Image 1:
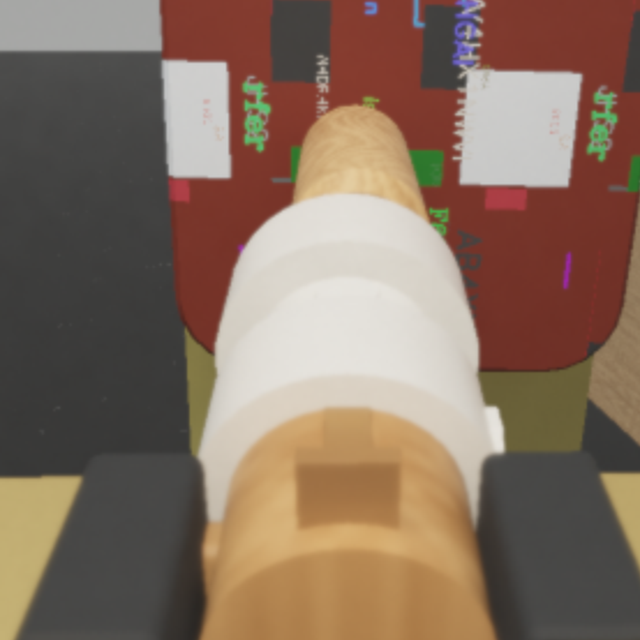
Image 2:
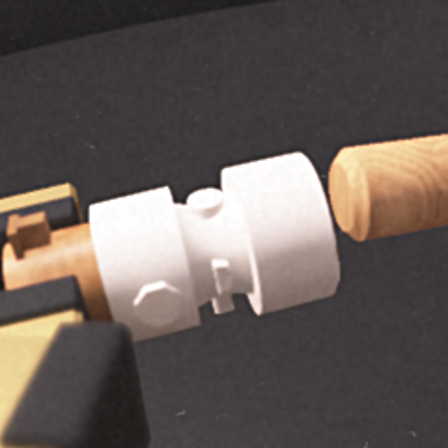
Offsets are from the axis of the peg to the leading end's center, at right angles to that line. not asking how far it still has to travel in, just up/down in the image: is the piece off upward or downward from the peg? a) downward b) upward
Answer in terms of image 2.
a

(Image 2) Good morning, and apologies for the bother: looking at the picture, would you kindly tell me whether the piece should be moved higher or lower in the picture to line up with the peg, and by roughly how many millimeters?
Higher, by 3.9 mm

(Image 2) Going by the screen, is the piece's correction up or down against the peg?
The correction is up on the screen.

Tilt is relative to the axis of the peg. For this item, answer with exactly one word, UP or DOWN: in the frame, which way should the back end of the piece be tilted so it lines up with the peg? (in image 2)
UP

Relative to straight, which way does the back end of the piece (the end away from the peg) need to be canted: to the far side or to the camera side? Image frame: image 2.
Camera side

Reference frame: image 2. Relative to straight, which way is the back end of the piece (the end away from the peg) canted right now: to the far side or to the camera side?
Far side

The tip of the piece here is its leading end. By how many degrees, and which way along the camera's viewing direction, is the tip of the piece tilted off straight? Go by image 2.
2.5° toward the camera

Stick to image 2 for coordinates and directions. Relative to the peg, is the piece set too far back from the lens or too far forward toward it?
Too far back from the lens, 4.0 mm.
